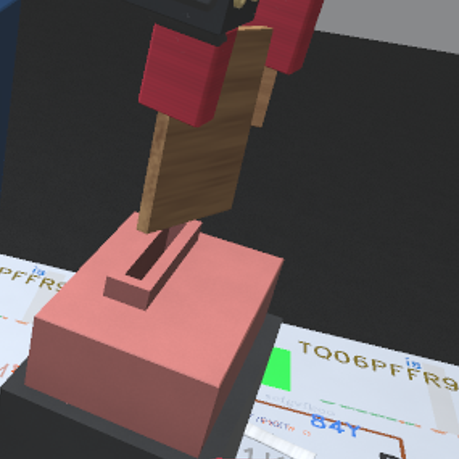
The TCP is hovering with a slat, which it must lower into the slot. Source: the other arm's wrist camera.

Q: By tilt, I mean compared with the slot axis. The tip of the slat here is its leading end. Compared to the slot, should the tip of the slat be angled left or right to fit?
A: Left.

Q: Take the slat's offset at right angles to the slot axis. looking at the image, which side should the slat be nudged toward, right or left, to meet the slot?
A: left

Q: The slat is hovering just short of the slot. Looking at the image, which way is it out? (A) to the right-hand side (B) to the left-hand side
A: A

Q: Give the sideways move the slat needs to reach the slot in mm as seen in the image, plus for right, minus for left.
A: -6.9 mm

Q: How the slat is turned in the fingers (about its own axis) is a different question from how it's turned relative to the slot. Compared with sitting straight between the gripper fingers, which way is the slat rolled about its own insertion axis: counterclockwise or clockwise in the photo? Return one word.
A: clockwise

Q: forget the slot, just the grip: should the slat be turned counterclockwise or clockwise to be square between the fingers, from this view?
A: counterclockwise

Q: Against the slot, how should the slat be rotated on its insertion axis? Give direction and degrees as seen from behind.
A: Anticlockwise 20.4°

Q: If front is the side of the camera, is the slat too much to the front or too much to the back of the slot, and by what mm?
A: Too much to the back, 3.1 mm.

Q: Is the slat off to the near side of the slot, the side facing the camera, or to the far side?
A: far

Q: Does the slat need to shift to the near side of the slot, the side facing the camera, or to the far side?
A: near

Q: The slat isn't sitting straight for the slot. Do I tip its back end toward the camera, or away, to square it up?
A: Toward

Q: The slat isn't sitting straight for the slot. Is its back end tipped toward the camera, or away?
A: Away

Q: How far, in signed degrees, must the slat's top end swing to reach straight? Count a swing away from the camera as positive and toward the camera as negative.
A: -6.1°
